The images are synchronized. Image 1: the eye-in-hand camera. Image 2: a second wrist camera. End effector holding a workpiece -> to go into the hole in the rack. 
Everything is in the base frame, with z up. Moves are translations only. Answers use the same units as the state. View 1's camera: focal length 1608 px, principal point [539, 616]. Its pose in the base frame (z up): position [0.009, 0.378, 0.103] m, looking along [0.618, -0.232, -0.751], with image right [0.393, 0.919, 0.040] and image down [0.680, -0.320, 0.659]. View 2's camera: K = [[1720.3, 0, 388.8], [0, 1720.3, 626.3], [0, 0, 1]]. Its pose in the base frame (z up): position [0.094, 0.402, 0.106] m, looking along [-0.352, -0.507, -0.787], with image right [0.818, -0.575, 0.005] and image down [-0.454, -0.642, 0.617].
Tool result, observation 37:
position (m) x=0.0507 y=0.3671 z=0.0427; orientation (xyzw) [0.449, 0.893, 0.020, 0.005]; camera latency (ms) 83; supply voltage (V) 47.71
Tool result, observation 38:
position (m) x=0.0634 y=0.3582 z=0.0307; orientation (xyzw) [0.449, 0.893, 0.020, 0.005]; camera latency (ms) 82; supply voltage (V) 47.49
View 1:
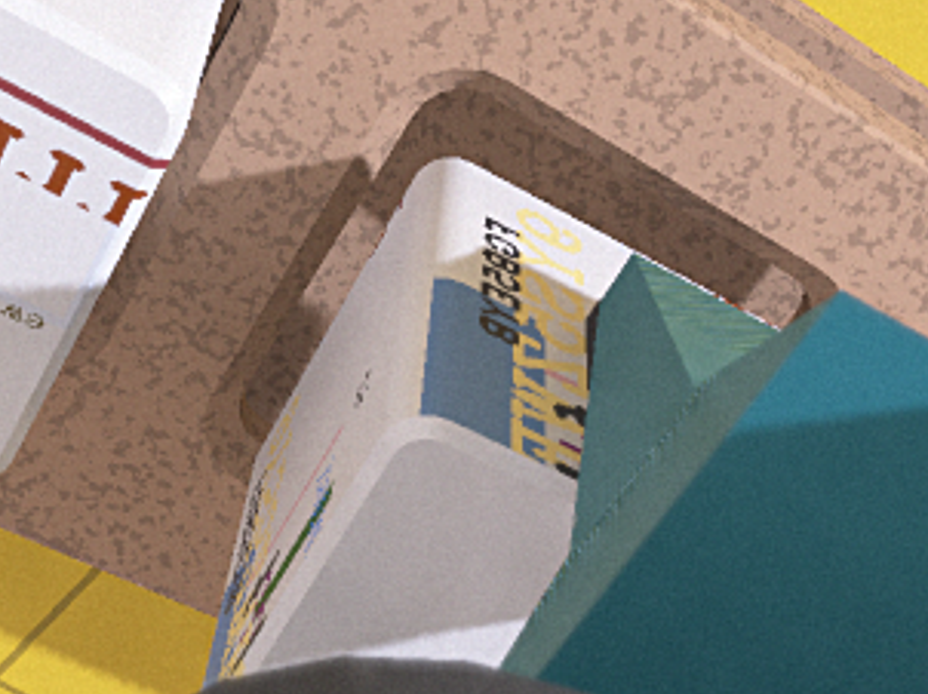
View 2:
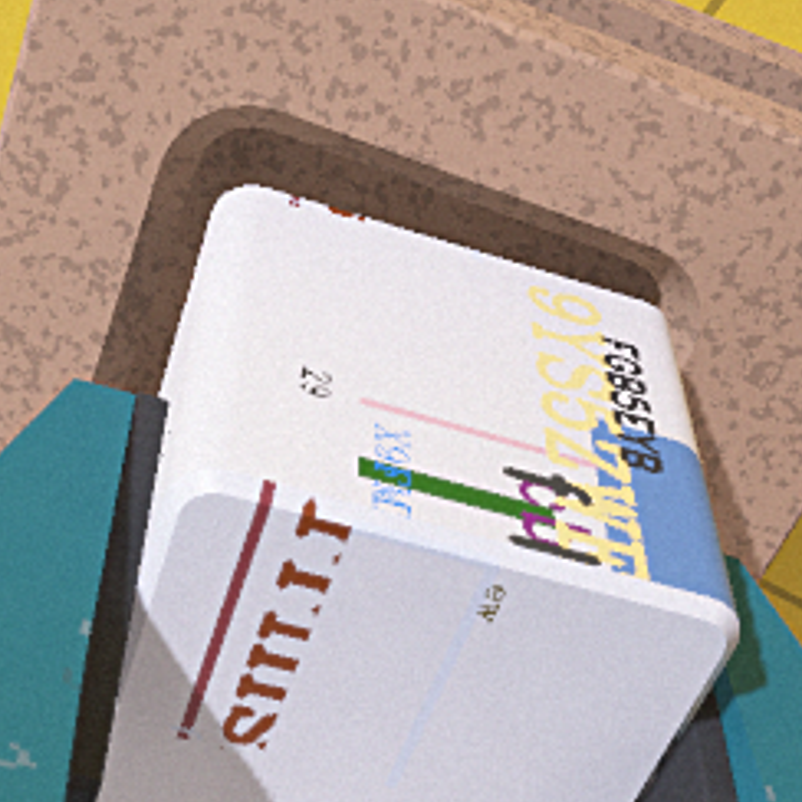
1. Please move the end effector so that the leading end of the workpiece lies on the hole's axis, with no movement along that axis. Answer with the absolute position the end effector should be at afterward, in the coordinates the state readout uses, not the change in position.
x=0.0625 y=0.3585 z=0.0307

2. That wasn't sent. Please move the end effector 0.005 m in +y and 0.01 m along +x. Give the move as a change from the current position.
x=0.0100 y=0.0050 z=0.0000

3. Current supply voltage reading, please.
47.49 V
